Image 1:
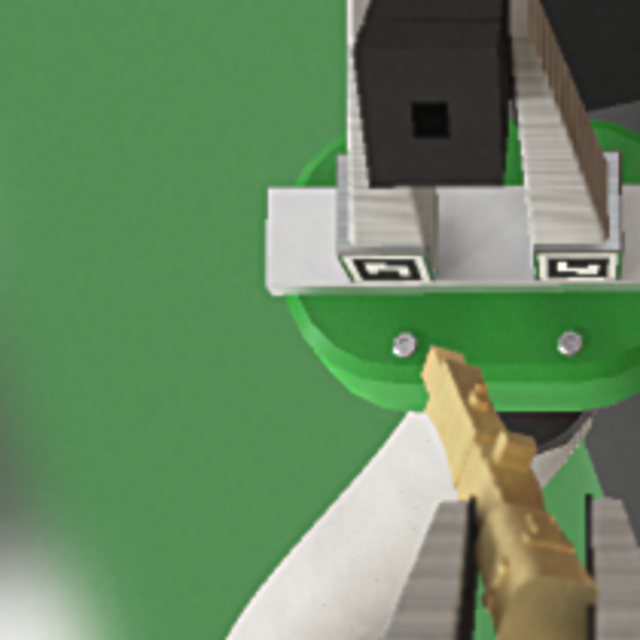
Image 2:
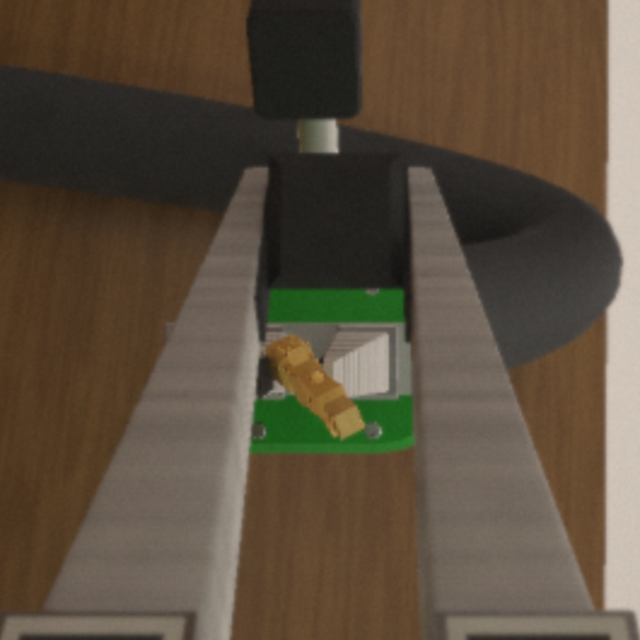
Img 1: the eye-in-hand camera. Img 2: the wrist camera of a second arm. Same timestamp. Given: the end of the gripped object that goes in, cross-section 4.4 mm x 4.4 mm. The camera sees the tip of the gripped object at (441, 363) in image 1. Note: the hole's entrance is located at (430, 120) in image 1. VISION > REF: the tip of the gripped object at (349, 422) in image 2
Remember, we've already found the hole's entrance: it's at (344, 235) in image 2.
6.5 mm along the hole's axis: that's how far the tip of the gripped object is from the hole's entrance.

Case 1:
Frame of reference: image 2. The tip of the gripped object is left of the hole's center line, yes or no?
No
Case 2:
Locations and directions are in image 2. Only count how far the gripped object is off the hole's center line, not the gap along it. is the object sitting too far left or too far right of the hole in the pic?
too far right
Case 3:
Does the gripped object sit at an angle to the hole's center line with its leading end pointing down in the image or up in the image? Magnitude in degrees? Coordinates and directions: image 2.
6° down
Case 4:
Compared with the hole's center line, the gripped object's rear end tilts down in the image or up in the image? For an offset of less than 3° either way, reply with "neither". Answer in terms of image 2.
Up
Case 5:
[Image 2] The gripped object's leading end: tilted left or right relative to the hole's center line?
Right
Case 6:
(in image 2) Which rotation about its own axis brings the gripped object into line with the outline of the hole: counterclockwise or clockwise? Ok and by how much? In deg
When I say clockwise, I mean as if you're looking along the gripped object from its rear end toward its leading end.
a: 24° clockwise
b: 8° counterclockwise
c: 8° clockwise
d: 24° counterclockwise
d
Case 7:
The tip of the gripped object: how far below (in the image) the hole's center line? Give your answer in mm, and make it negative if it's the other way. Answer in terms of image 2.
31.2
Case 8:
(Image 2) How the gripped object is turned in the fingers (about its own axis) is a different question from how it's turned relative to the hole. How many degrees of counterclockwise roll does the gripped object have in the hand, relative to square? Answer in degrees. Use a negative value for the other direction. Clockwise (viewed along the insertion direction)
-23
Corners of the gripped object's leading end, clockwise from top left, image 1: (431, 345), (461, 353), (451, 381), (421, 373)
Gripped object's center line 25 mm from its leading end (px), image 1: (477, 449)
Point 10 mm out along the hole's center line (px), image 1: (423, 153)
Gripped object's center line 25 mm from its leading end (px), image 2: (318, 391)
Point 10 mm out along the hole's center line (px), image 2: (345, 237)
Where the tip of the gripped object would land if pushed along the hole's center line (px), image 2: (348, 427)
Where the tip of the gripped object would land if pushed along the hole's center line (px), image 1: (444, 339)
